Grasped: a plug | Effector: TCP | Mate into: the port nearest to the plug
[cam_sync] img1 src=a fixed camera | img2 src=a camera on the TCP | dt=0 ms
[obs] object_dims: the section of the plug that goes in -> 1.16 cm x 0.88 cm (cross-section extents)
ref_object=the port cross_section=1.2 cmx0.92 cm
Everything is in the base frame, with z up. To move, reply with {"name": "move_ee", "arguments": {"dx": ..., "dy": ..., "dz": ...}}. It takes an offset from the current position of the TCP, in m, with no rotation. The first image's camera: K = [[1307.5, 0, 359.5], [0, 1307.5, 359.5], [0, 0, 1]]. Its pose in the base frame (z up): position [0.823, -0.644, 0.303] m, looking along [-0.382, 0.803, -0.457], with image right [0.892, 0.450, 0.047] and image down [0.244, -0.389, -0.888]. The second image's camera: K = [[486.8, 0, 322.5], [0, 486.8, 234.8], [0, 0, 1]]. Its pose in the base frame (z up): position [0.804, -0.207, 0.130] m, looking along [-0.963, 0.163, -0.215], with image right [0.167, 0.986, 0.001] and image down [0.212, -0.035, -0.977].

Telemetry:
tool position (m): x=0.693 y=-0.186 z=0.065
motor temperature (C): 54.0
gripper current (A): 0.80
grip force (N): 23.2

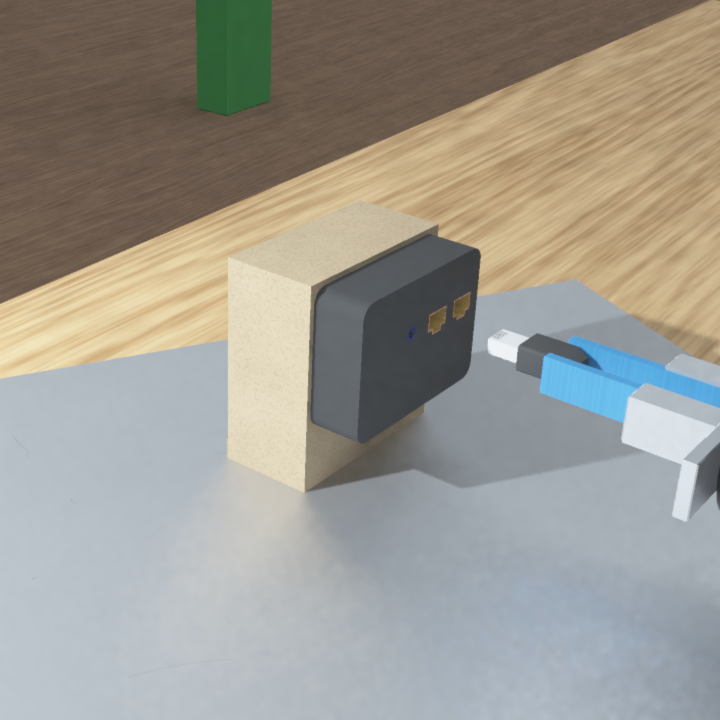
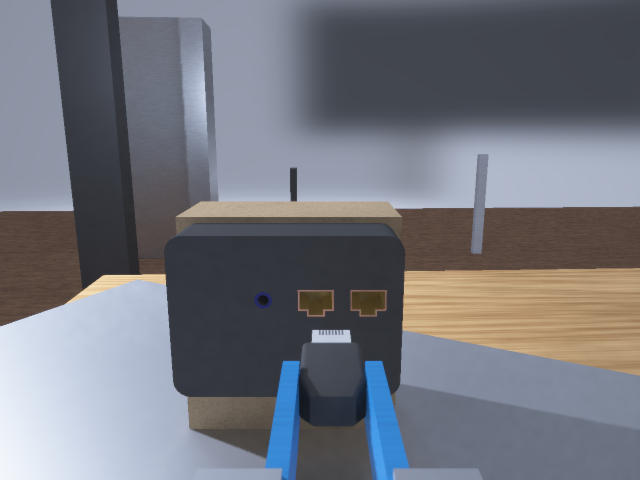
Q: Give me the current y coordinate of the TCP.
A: -0.186
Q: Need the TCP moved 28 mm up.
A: {"name": "move_ee", "arguments": {"dx": 0.000, "dy": 0.000, "dz": 0.028}}
